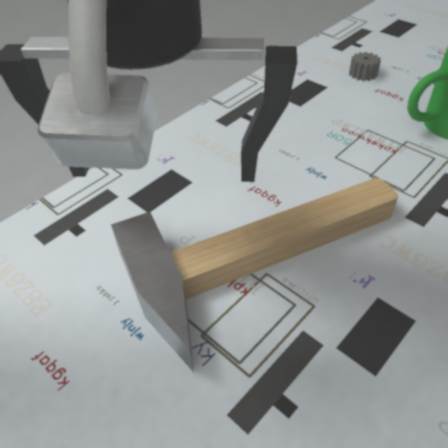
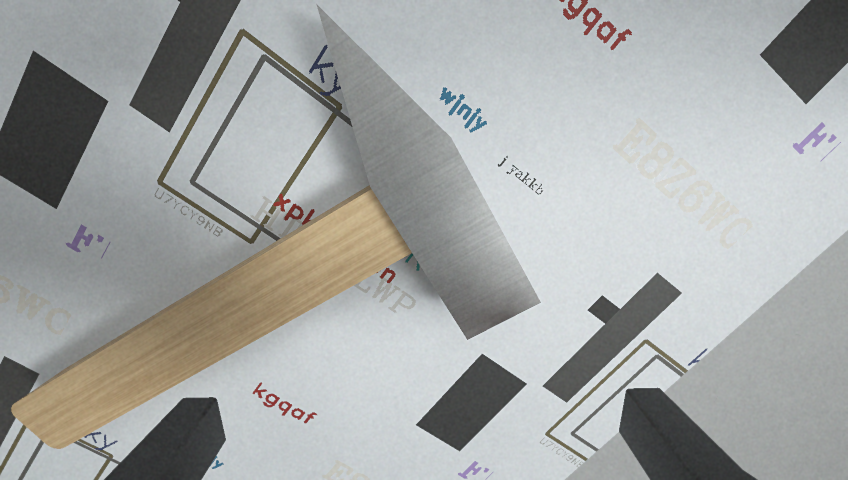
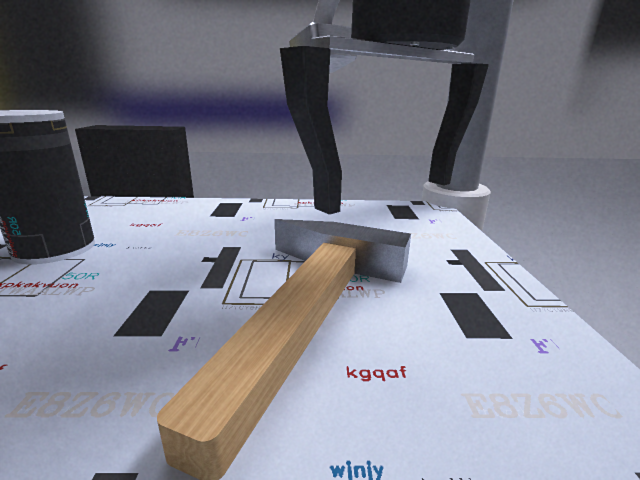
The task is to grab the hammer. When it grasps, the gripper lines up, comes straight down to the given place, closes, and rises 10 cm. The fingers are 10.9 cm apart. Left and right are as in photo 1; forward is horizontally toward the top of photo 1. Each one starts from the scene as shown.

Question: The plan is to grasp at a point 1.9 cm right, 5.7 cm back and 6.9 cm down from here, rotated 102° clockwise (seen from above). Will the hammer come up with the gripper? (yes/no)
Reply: no

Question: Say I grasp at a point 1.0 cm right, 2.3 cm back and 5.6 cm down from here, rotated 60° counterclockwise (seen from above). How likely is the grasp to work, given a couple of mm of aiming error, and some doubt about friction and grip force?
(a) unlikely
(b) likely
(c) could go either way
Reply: c
